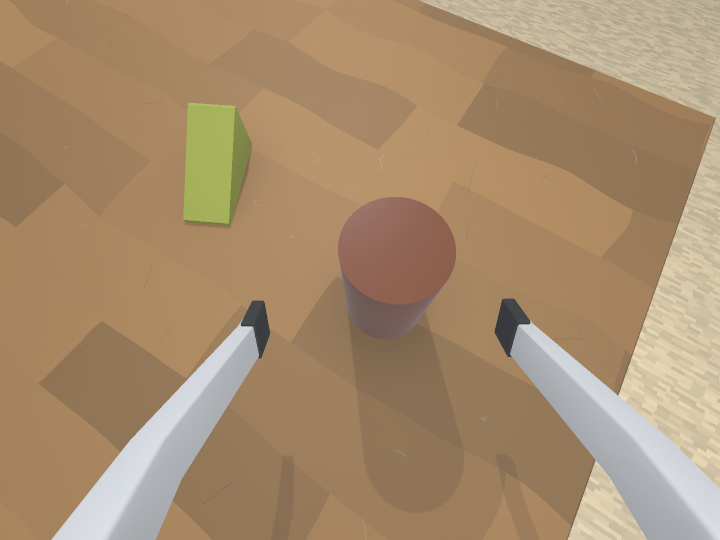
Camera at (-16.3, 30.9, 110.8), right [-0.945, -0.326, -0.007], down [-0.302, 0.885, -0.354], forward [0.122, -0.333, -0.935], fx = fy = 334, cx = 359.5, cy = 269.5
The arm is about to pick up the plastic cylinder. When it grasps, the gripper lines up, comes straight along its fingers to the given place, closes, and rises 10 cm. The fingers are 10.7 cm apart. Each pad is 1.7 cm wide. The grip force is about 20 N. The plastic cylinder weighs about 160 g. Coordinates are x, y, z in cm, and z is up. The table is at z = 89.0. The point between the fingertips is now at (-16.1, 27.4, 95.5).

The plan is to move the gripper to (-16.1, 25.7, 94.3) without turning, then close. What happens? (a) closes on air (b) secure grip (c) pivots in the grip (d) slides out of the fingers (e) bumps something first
b

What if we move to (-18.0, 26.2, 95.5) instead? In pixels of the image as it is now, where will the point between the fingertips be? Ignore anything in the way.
(428, 306)

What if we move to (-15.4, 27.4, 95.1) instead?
(367, 313)

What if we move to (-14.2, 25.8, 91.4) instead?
(356, 298)
